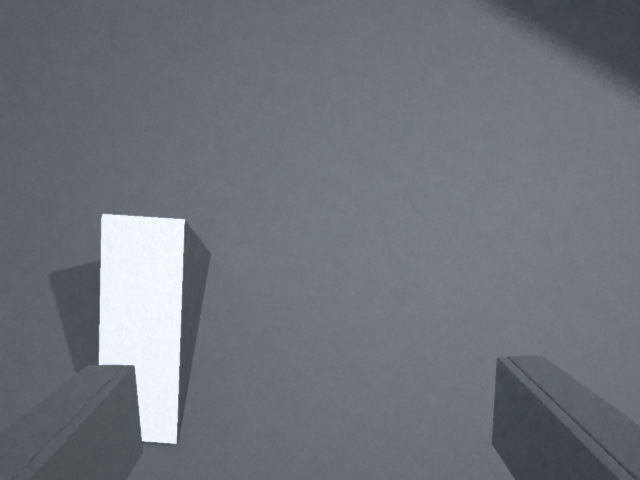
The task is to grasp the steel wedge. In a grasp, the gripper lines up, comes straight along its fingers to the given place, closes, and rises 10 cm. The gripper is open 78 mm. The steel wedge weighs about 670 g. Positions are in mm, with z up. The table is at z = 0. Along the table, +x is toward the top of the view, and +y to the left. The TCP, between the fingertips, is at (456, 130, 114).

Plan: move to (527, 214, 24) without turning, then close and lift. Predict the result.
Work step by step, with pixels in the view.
Open fingertips: (64, 244) and (225, 242)
Their height above the table: 24 mm
Way in: clear.
The fingers overlap it by 21 mm from their tips.
Width at the pads: 36 mm
Once gripped, the pads press on it head-on.
Weight: about 670 g
Center of mass: (154, 305)
The pads can hold that.
Answer: It's held firmly, and lifts cleanly.
